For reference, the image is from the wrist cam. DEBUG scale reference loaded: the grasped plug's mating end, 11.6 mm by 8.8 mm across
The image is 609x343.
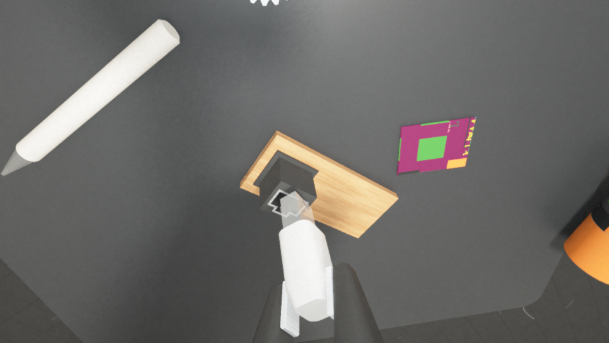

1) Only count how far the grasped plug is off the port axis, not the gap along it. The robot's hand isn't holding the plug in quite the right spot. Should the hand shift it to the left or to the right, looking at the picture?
It should shift it to the left.
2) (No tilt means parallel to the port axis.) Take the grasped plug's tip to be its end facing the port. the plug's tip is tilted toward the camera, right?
yes
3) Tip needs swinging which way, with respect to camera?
Away from the camera.
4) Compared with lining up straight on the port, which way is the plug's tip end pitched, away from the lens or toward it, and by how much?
Toward the lens, 5°
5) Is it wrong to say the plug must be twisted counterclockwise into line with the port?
No
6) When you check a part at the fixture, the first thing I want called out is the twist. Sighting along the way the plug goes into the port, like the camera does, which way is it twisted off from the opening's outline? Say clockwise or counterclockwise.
clockwise
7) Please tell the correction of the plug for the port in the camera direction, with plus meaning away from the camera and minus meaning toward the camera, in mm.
+3.2 mm
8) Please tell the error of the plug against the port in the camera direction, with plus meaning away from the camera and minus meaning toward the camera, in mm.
-3.2 mm
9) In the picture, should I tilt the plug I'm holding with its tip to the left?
No
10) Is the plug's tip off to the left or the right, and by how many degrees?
The left, 3°
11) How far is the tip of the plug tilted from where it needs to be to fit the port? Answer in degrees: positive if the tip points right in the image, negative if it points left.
-3°
